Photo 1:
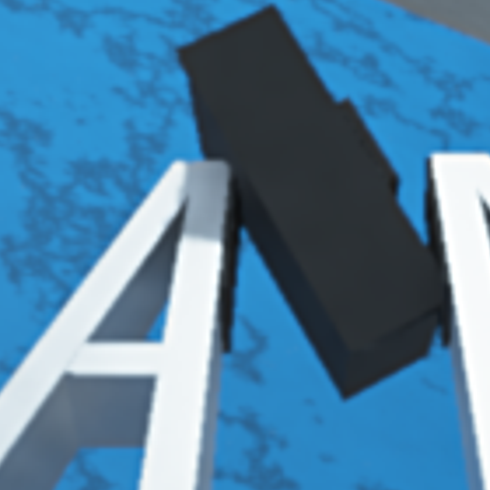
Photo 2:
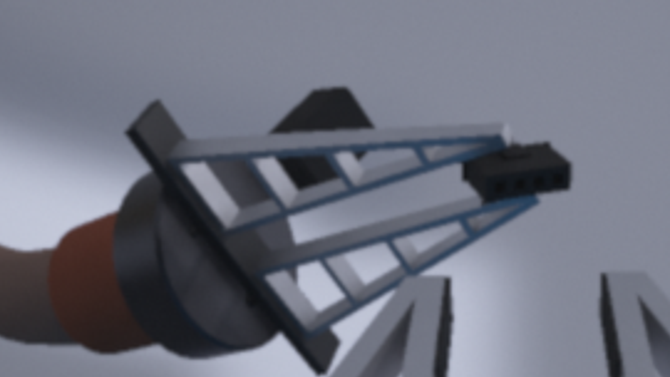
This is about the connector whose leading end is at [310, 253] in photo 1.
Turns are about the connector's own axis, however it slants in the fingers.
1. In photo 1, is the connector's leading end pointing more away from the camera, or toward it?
Away
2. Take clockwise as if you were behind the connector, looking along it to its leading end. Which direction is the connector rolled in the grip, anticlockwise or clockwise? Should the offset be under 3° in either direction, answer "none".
Anticlockwise
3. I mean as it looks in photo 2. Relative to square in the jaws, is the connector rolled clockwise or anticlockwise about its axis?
Clockwise
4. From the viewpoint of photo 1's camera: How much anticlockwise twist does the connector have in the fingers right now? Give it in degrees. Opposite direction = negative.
28
